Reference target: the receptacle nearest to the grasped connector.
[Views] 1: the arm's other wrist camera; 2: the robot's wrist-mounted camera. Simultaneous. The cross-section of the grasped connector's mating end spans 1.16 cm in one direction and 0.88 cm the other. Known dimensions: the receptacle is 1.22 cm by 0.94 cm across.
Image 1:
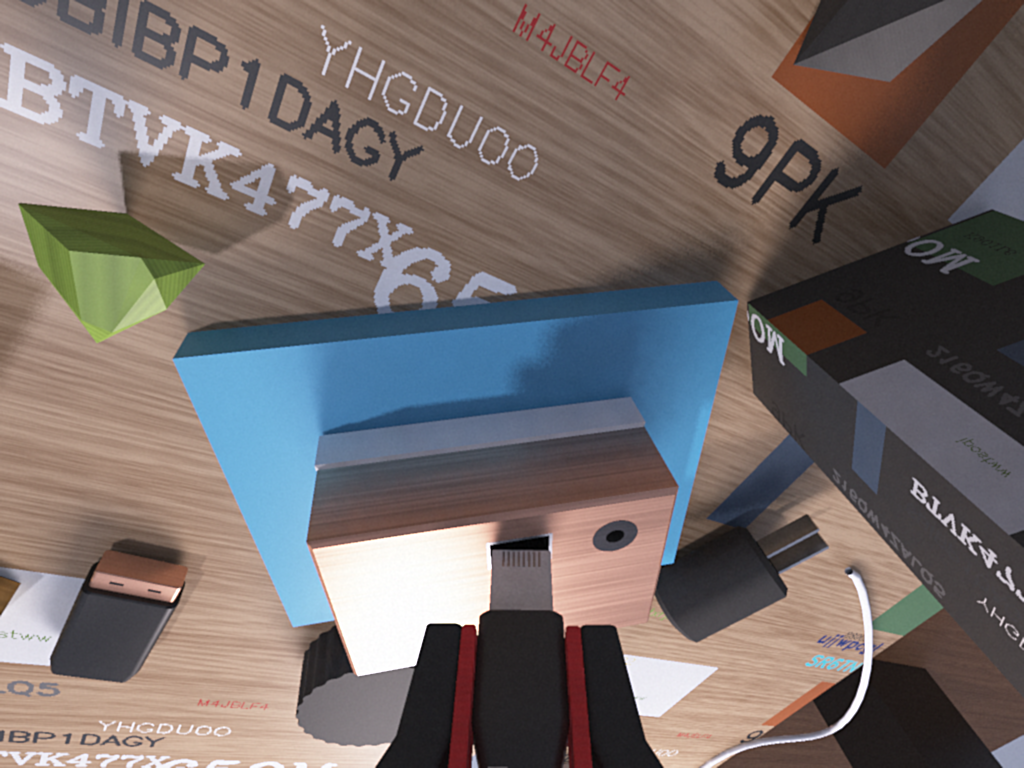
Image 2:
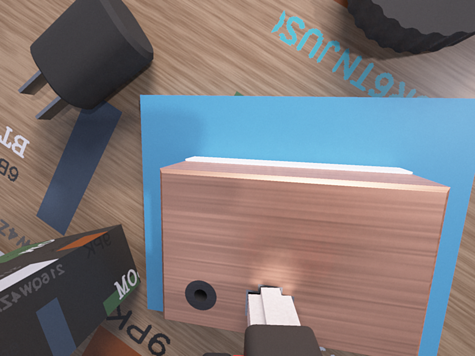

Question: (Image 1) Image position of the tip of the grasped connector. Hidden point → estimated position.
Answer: (521, 559)
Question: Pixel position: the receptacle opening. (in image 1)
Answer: (519, 551)
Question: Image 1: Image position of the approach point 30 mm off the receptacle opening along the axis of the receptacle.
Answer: (555, 704)
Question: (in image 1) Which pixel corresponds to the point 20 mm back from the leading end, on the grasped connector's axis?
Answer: (520, 657)
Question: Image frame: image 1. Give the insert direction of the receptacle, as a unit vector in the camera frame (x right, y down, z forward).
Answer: [-0.18, -0.58, 0.80]
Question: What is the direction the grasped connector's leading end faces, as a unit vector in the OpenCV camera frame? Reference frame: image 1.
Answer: [0.02, -0.59, 0.81]
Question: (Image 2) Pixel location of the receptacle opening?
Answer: (269, 306)
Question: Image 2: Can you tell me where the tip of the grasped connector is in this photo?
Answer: (268, 305)
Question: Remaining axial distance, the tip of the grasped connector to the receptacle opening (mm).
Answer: 1.2 mm
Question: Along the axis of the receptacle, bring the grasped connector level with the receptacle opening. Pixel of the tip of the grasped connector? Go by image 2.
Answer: (269, 302)
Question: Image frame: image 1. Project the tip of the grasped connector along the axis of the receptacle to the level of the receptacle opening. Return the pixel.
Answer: (520, 554)
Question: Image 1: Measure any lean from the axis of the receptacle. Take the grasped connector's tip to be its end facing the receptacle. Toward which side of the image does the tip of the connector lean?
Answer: Right
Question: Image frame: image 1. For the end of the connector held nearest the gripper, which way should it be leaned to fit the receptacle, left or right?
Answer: right
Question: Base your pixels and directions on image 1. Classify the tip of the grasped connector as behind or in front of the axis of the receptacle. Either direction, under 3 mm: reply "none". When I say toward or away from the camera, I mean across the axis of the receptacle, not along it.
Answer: none
